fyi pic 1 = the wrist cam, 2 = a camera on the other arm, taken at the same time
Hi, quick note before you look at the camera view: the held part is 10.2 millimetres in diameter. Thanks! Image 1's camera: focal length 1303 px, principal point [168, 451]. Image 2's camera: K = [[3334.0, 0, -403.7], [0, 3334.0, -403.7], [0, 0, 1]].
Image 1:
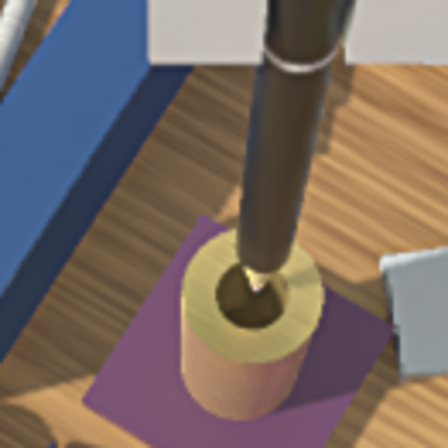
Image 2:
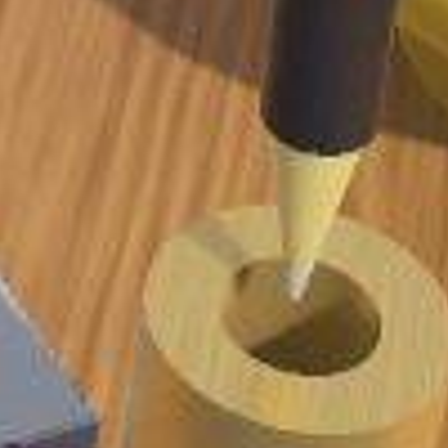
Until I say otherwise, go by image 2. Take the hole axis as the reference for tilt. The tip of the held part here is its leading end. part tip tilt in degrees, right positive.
2
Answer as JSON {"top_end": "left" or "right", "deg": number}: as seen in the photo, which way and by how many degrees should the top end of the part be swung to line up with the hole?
{"top_end": "right", "deg": 2}
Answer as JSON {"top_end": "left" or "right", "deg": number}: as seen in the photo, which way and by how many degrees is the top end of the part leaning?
{"top_end": "left", "deg": 2}
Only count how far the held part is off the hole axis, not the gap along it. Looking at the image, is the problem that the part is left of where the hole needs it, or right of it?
It's left of it.
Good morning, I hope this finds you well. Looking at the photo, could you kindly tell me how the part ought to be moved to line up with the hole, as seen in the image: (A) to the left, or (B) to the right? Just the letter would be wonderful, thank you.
B
